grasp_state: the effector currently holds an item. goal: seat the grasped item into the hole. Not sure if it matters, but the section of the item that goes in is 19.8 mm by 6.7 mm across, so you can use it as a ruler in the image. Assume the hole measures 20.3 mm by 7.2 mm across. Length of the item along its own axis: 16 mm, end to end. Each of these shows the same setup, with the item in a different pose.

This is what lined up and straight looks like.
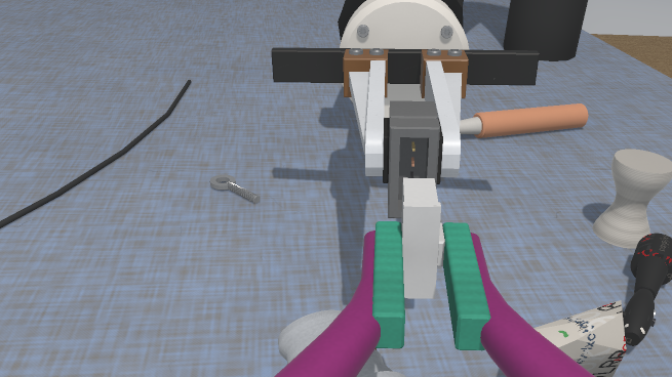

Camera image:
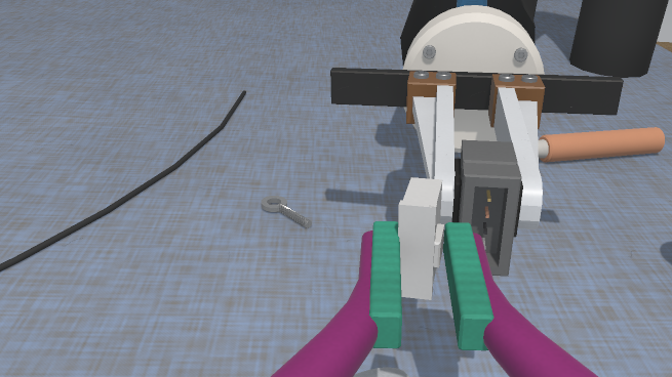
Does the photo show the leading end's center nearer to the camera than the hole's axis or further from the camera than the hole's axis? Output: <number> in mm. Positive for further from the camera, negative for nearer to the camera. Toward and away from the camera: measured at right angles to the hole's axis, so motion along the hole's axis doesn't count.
-4
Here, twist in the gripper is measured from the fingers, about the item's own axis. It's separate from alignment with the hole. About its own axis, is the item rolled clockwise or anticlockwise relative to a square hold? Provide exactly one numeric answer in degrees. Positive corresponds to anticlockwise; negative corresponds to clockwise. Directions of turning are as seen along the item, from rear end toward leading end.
1
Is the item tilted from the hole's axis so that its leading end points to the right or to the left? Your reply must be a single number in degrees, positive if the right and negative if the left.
5
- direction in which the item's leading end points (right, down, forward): [0.20, -0.46, 0.87]

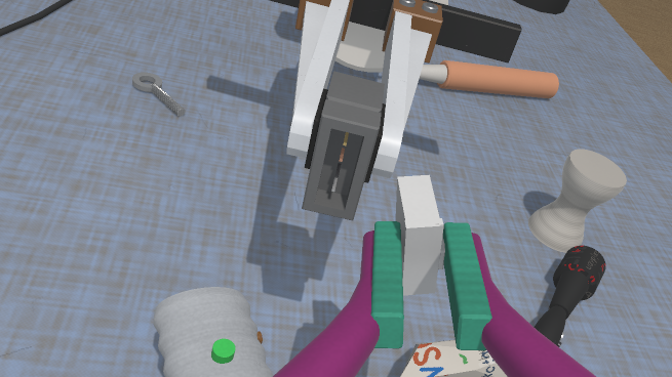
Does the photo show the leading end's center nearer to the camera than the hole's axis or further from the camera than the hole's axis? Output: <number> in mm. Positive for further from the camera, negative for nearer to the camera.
4
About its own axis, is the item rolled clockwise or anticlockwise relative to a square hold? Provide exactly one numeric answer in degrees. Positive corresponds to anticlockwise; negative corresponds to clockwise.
0
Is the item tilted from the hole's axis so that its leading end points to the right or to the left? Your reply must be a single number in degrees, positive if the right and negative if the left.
-10
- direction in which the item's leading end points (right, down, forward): [-0.09, -0.73, 0.68]

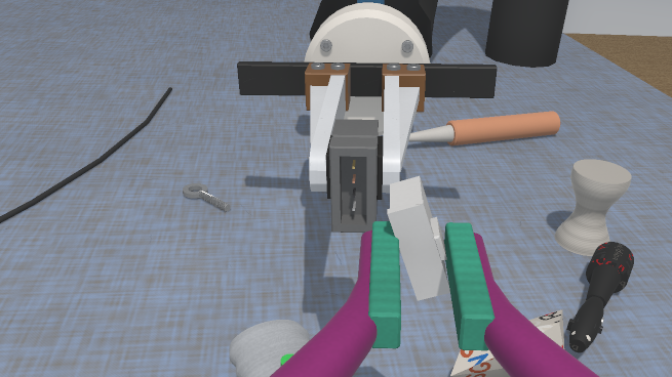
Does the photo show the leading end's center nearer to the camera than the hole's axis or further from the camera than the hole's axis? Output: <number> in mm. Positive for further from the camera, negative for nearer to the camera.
-7
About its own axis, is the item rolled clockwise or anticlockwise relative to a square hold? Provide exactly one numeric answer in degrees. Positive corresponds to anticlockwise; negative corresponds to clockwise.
18
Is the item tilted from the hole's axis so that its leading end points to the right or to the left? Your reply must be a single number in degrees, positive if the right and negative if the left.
0
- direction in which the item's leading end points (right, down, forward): [0.03, -0.47, 0.88]

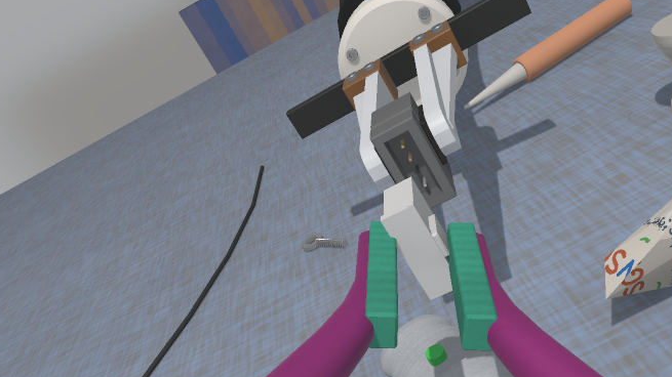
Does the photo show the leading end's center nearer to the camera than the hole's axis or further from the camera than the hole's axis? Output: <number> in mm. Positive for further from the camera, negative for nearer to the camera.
0
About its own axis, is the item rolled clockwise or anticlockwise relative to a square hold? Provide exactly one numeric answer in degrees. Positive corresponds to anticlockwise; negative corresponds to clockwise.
30
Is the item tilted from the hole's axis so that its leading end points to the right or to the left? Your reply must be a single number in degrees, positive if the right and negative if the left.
0
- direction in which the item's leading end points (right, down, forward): [0.03, -0.47, 0.88]

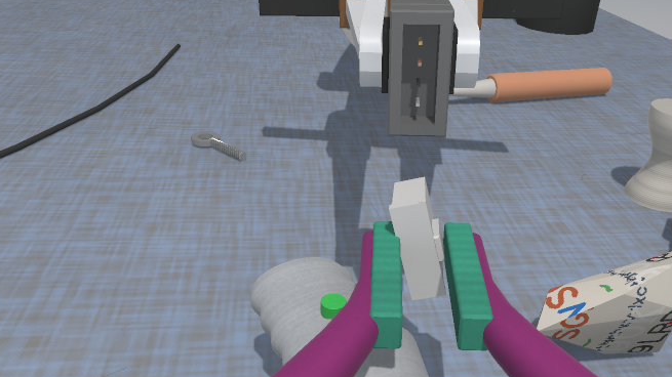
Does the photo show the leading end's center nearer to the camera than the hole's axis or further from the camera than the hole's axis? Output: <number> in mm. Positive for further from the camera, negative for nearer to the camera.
31
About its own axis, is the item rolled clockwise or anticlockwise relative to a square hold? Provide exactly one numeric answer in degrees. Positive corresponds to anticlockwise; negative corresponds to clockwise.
14
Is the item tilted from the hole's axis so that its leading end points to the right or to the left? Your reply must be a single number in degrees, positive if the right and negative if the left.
2
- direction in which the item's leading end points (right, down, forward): [0.08, -0.44, 0.90]
